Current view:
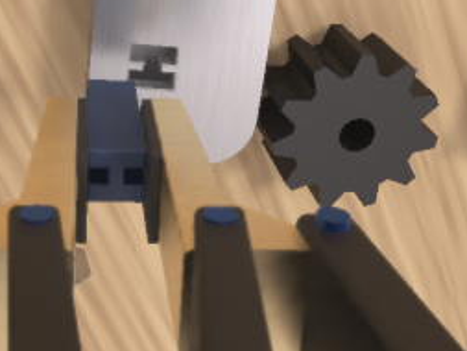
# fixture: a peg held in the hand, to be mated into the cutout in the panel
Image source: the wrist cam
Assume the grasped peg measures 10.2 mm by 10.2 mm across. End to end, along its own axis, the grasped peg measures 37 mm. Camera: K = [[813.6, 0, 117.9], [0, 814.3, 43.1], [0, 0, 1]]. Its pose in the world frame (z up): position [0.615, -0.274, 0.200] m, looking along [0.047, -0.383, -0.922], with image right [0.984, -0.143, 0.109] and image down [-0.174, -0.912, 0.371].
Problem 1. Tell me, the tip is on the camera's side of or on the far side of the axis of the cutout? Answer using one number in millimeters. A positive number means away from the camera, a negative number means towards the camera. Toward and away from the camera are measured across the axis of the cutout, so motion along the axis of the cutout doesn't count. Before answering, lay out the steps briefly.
Tip at (110, 101), cutout at (152, 68)
Gap along the axis ≈ 20.0 mm
Pushed straight in, it lands at (111, 65)
Its miss has a component of 3.8 px towards the camera
Scale that way ≈ 3.8 px/mm
Offset = 3.8 / 3.8 = 1.0 mm
Final answer: -1.0
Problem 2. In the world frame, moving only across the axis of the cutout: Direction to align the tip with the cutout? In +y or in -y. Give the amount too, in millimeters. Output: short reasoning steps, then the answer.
Move right ≈ 10.0 mm, along [0.99, -0.10, 0.11]
Move away from the camera ≈ 1.0 mm, along [-0.10, -0.99, 0.01]
y: 10.0 × -0.1 + 1.0 × -0.99 = -2.0 mm
Final answer: 2.0 mm -y
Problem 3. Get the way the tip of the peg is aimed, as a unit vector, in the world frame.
[0.06, -0.10, -0.99]
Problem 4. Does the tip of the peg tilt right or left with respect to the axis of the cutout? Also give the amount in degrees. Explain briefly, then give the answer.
Tip at (110, 101)
30 mm back along its center line: (115, 159)
If it were straight, that would be at (108, 171)
The difference has a component of 6.9 px right
At about 5.42 px/mm, that's 6.9 / 5.42 = 1.3 mm
Its rear end leans asin(1.3 / 30) = 2° that way, so its tip points left
Final answer: 2 degrees left
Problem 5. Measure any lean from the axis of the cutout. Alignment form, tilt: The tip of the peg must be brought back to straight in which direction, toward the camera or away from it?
The tip must be brought back 5° toward the camera.
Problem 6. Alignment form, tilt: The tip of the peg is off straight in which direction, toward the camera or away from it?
The tip is off straight by 5° away from the camera.
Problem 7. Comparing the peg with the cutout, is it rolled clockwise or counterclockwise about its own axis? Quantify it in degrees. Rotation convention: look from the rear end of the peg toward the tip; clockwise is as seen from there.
3 degrees counterclockwise
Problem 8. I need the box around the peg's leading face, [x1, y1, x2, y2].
[86, 79, 134, 123]
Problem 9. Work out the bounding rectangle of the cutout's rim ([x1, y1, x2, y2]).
[128, 45, 177, 90]
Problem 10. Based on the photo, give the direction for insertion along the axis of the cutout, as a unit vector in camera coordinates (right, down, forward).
[0.00, -0.36, 0.93]
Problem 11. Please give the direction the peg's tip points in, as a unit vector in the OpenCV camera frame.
[-0.04, -0.29, 0.96]
